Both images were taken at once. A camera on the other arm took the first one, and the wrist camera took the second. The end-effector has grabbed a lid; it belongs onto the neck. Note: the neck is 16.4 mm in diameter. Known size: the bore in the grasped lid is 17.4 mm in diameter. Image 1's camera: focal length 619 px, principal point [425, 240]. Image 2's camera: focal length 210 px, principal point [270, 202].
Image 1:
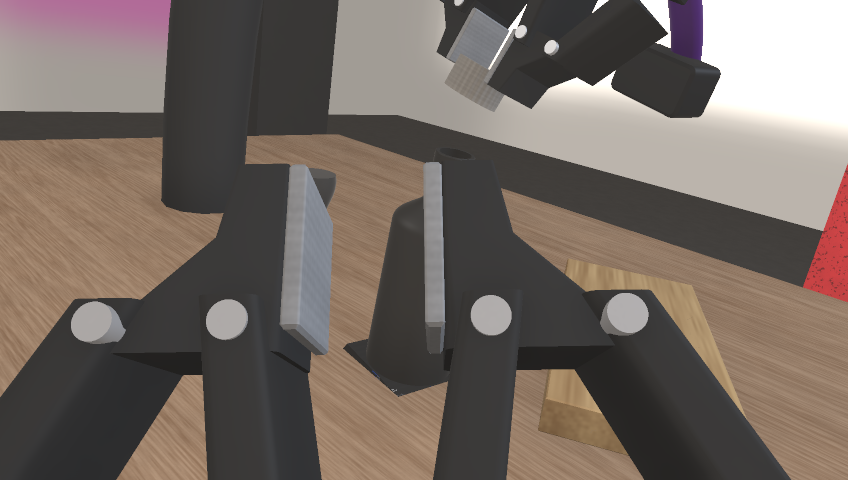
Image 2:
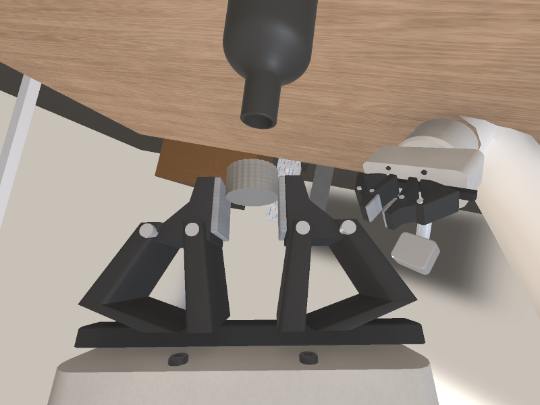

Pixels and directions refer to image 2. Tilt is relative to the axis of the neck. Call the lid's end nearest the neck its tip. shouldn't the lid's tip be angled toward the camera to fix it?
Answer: yes
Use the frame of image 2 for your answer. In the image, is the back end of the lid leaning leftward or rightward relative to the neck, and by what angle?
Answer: Rightward, 5.9°
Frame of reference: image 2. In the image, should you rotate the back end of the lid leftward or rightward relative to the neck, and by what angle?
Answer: Leftward, 5.9°
